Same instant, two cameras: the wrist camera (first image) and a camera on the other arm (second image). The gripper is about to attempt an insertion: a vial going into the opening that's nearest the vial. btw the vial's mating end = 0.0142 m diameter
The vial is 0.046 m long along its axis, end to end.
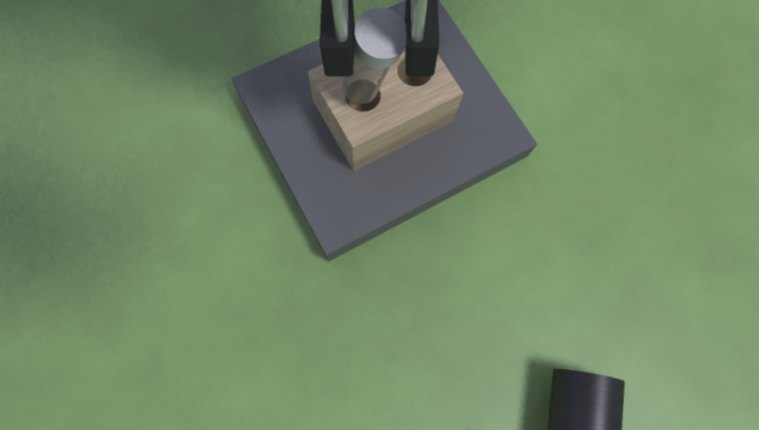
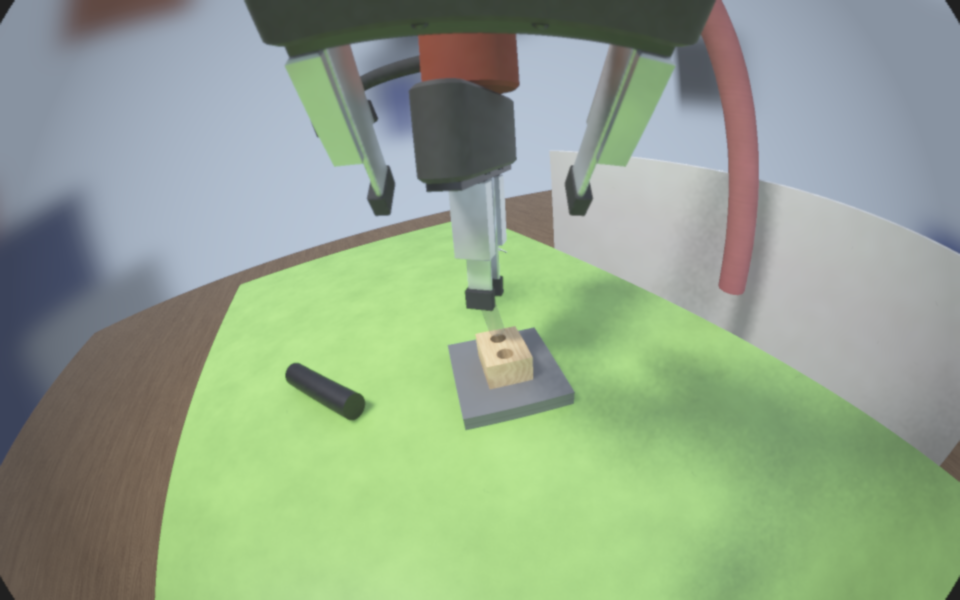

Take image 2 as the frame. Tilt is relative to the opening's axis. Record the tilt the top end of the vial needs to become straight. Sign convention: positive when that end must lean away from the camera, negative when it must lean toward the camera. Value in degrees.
5°
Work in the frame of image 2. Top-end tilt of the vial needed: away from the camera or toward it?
The top end needs tilting 5° away from the camera.
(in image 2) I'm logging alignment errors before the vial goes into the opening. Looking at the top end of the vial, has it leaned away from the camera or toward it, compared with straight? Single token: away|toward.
toward
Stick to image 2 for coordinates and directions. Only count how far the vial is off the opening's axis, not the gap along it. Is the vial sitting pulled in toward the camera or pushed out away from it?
Pushed out away from the camera, 1.3 mm.
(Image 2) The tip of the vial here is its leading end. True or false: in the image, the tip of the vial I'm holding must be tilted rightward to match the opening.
False
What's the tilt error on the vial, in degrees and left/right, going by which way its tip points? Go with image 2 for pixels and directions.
11° right
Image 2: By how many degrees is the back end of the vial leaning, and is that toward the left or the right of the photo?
11°, toward the left.
